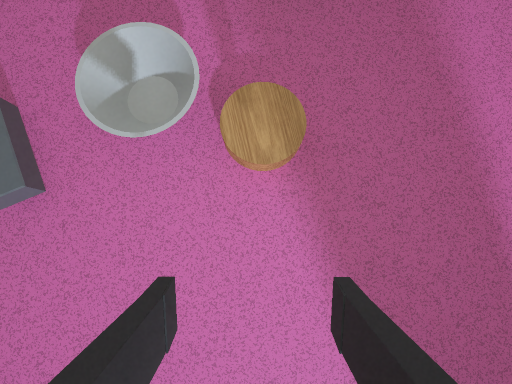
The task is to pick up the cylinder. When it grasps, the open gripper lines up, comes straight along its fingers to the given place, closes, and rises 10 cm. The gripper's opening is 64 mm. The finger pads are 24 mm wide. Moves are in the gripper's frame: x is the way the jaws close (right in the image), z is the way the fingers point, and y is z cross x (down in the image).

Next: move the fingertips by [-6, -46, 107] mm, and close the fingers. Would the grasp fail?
Yes.
